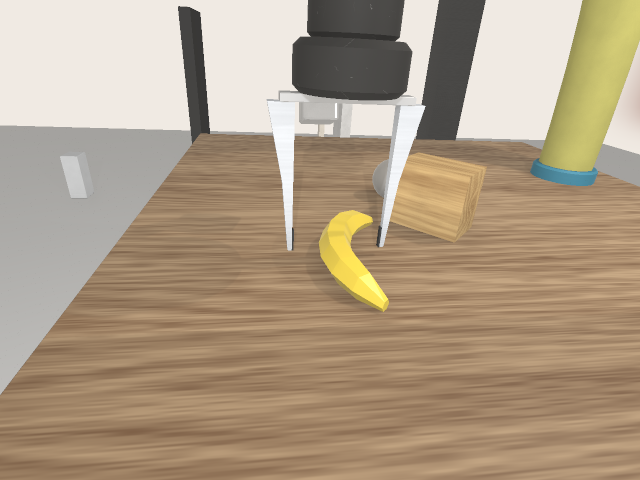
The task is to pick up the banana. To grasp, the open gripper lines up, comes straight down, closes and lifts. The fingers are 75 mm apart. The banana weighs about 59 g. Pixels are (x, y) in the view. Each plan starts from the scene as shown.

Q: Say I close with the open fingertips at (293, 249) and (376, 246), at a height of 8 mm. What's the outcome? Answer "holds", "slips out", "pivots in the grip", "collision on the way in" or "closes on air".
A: holds

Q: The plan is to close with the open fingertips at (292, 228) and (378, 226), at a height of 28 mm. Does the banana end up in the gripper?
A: No.

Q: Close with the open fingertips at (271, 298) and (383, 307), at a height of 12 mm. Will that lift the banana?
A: No

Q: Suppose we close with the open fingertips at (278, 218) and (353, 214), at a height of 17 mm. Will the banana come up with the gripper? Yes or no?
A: No
